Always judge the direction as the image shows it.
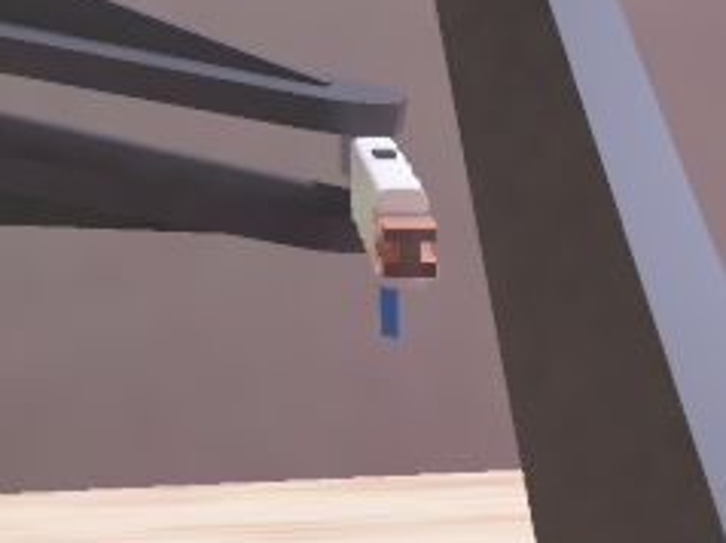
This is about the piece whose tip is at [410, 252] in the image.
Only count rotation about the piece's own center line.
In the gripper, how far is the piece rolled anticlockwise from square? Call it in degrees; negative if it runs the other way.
9

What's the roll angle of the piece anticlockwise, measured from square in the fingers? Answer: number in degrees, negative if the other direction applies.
9
